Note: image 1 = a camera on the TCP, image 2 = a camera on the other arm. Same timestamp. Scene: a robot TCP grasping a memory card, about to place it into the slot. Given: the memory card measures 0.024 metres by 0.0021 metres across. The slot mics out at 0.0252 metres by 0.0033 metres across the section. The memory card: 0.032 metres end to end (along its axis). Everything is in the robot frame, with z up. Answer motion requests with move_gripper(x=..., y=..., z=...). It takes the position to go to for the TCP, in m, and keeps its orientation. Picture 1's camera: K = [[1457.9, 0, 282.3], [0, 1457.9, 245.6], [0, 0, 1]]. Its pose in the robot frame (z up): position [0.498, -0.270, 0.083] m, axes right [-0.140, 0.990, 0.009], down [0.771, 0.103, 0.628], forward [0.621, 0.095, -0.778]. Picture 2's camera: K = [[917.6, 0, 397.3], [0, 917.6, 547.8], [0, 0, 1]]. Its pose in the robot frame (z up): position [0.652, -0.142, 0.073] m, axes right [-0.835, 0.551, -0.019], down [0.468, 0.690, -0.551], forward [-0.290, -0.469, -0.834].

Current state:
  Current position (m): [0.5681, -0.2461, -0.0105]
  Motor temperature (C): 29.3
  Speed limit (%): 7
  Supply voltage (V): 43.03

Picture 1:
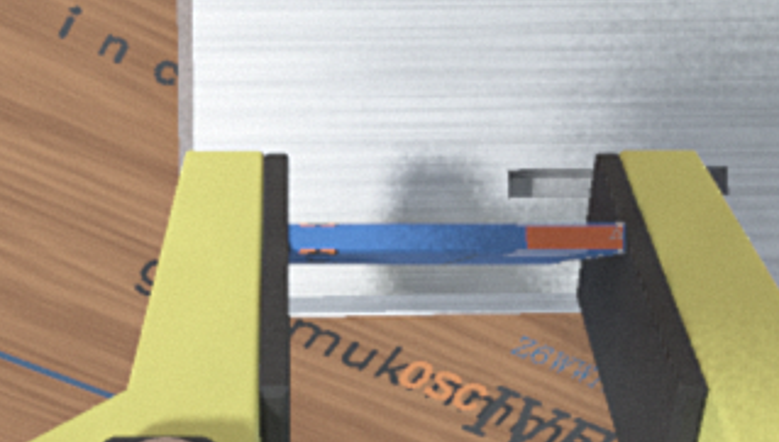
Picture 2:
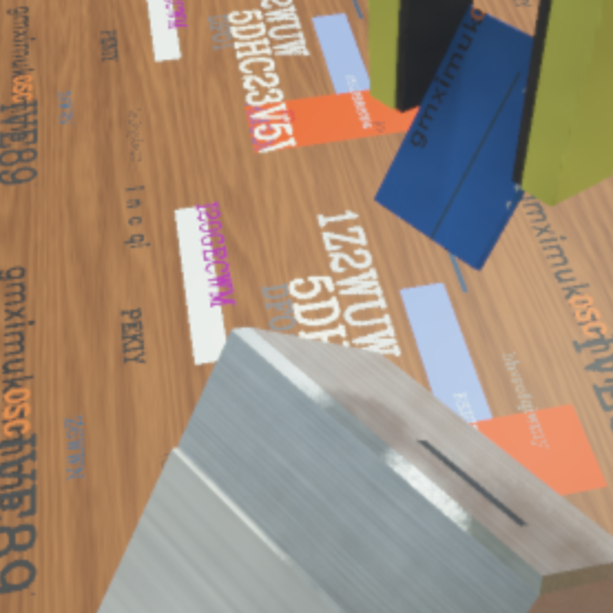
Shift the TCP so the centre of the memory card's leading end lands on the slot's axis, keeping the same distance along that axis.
move_gripper(x=0.5575, y=-0.2214, z=-0.0165)
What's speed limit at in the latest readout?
7%
